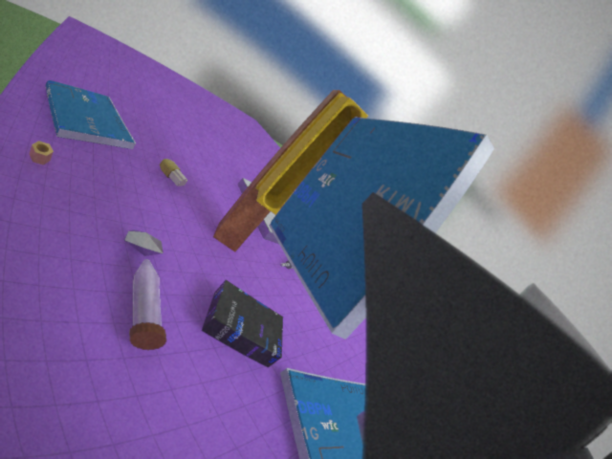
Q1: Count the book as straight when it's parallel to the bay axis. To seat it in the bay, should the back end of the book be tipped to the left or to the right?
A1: left
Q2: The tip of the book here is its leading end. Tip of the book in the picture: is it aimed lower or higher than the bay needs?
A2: lower
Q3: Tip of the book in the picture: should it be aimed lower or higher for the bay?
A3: higher
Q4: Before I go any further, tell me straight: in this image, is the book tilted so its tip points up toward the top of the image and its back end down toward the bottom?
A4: No
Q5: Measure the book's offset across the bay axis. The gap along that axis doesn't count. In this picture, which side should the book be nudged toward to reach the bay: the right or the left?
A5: It should be nudged toward the left.
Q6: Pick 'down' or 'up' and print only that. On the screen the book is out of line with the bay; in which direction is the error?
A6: down
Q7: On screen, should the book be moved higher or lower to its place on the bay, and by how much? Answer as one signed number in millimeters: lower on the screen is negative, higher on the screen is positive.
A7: +4.2 mm
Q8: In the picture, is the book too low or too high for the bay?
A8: It's too low in the picture.
